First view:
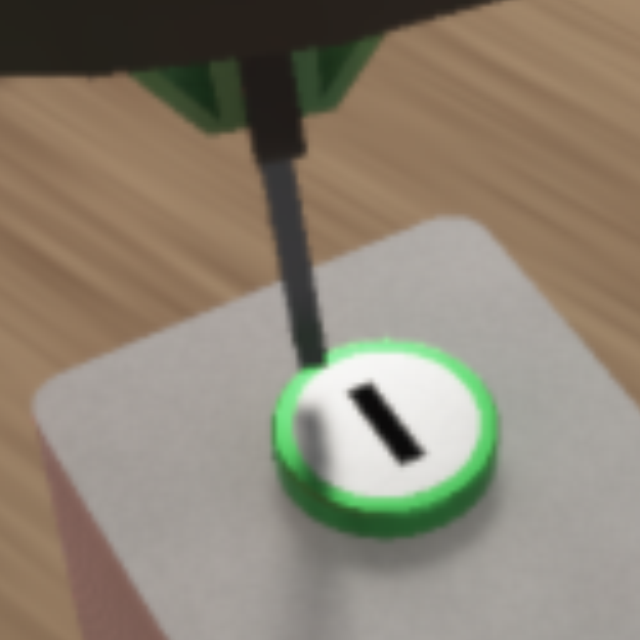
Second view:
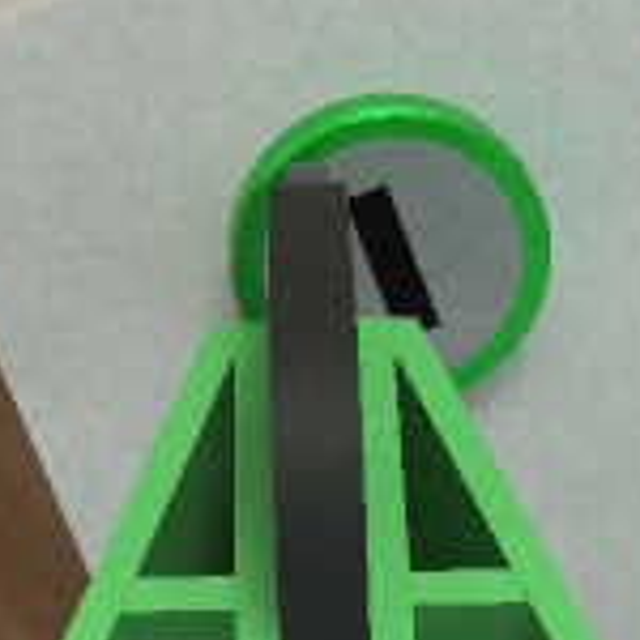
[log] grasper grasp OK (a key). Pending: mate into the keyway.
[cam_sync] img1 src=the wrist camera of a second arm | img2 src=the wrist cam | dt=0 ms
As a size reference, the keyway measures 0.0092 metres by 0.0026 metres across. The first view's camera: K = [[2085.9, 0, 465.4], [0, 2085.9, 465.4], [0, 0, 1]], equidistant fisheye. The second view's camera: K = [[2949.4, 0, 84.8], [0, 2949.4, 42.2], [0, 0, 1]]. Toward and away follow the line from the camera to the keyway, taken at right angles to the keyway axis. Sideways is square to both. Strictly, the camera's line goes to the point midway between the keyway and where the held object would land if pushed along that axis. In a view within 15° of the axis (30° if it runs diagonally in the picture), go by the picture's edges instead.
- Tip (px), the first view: (309, 351)
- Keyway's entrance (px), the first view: (385, 423)
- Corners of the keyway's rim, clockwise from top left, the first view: (343, 391), (371, 379), (428, 455), (400, 468)
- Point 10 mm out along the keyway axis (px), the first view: (384, 338)
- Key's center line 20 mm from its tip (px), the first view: (277, 178)
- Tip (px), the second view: (307, 186)
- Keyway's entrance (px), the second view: (392, 262)
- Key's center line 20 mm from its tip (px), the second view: (312, 325)
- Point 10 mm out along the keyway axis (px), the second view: (416, 324)
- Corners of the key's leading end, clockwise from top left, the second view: (285, 164), (327, 163), (329, 208), (287, 210)
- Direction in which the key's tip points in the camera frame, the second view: [0.06, -0.29, 0.96]
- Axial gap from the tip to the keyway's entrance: 3.2 mm
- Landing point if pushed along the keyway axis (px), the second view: (301, 169)
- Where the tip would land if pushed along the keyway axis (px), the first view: (310, 378)
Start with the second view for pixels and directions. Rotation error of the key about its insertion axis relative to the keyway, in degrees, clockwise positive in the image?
+18
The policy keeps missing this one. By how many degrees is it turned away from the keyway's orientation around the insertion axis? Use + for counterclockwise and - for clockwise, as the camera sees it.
-18°
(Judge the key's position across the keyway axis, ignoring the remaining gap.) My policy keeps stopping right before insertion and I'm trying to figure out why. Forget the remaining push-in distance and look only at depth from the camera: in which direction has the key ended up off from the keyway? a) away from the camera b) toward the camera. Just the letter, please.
b
